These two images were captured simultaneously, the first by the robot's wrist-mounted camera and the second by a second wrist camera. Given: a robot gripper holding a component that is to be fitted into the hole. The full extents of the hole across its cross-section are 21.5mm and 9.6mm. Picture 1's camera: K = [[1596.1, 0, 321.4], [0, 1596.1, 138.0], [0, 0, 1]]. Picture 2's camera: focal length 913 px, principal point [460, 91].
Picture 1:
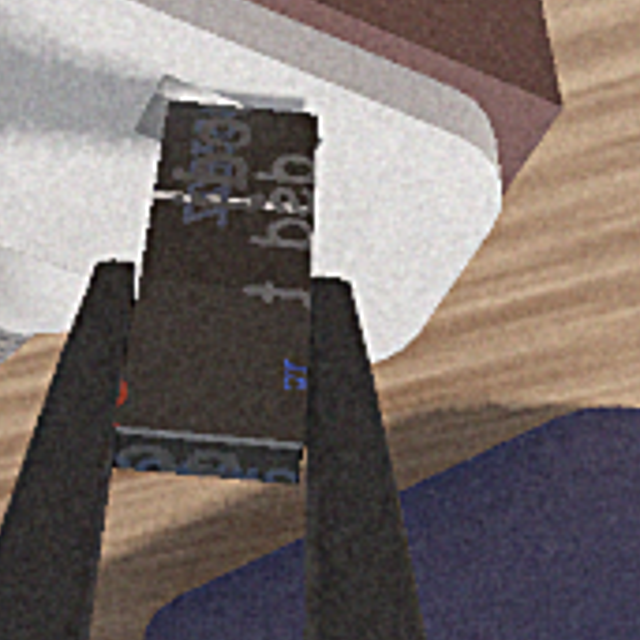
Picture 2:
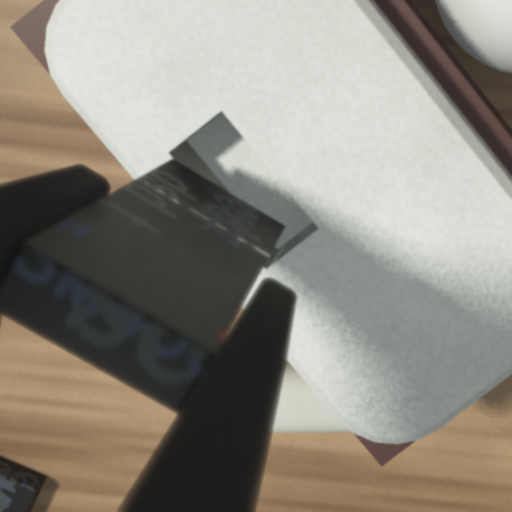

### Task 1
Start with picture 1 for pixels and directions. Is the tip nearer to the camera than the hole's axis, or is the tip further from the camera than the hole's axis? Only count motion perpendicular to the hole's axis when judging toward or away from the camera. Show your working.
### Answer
Picture 1: tip at [241, 124], hole at [229, 135]
Picture 2: tip at [218, 210], hole at [244, 190]
Let g be the gap along the axis, d the offset away from picture 1's camera, and s the offset to the right in picture 1
s ≈ 1.4 mm
In picture 1 it looks -1.5 mm out along the axis: 0.57 g + 0.82 d - 0.01 s = -1.5
In picture 2 it looks 4.2 mm out along the axis: 0.28 g - 0.95 d + 0.16 s = 4.2
Solving: g = 2.4 mm, d = -3.5 mm
So: nearer

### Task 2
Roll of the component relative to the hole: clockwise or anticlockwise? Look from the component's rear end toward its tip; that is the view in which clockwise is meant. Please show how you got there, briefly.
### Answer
Across its tip, its midline runs from [170, 117] to [312, 131]
Matched to the hole, that would run from [176, 98] to [306, 149]
So it's rolled about 20° anticlockwise
So: anticlockwise

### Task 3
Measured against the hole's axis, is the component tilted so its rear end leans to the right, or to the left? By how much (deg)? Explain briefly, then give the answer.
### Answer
Tip at [241, 124]
50 mm back along its center line: [209, 443]
If it were straight, that would be at [214, 420]
The difference has a component of 3.0 px to the left
At about 10.48 px/mm, that's 3.0 / 10.48 = 0.3 mm
Its rear end leans asin(0.3 / 50) = 0° that way
So: 0 deg

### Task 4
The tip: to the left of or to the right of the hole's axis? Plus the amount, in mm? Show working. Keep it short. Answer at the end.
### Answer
Tip at [241, 124], hole at [229, 135]
Gap along the axis ≈ 2.5 mm
Pushed straight in, it lands at [242, 112]
Its miss has a component of 11.6 px to the right
Scale that way ≈ 8.17 px/mm
Offset = 11.6 / 8.17 = 1.4 mm
So: 1.4 mm right

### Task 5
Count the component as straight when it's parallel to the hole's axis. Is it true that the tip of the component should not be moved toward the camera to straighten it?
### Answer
Yes

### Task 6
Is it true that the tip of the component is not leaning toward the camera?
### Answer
No
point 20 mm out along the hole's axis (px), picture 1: [218, 235]
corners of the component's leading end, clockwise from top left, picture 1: [171, 99], [314, 114], [310, 148], [169, 134]
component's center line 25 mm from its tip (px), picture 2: [176, 253]
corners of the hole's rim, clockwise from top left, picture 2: [168, 152], [221, 110], [318, 228], [266, 269]
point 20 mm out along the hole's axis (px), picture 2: [211, 227]
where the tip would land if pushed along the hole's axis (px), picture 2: [222, 206]

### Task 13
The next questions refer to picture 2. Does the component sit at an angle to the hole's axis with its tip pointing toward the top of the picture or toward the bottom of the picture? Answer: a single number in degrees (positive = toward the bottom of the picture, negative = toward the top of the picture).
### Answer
3

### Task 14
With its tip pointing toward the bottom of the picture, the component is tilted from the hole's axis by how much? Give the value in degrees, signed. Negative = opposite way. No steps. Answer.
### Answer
3
